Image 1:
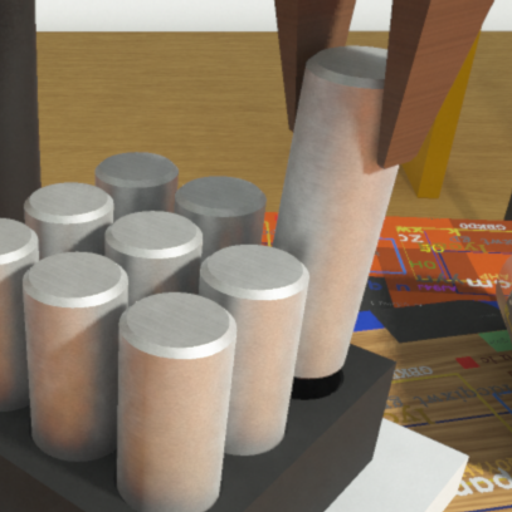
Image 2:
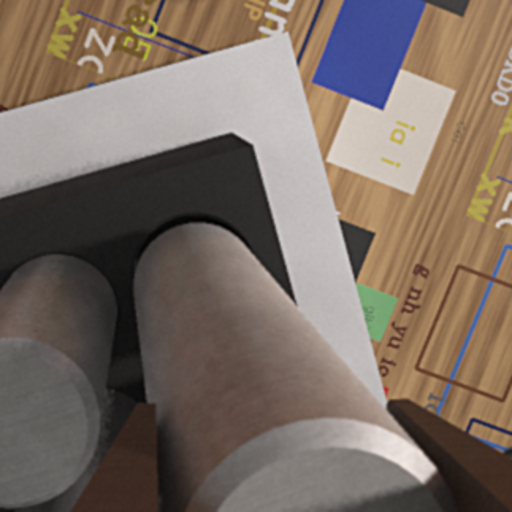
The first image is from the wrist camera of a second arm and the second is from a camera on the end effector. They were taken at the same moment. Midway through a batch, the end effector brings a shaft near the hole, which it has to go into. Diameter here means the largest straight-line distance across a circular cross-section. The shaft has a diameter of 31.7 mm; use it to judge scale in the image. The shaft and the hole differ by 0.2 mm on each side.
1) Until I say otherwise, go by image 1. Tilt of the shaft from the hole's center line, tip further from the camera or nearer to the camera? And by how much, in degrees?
2° further

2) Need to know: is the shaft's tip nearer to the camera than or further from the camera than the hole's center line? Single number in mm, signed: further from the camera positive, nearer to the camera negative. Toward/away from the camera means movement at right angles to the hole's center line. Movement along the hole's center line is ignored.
0

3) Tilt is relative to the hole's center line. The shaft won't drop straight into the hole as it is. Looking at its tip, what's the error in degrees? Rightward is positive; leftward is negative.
-3°

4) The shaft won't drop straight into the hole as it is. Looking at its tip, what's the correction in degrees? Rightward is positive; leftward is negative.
+3°
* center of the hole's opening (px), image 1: (295, 371)
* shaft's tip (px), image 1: (298, 353)
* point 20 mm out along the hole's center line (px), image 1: (302, 325)
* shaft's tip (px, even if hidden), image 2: (195, 282)
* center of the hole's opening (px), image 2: (193, 275)
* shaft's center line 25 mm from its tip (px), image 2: (209, 315)
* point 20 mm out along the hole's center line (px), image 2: (198, 298)
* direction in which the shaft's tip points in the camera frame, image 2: [-0.10, -0.06, 0.99]
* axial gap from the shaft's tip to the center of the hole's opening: 8 mm
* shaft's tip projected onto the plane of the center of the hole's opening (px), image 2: (193, 274)
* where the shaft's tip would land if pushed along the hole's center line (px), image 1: (295, 370)
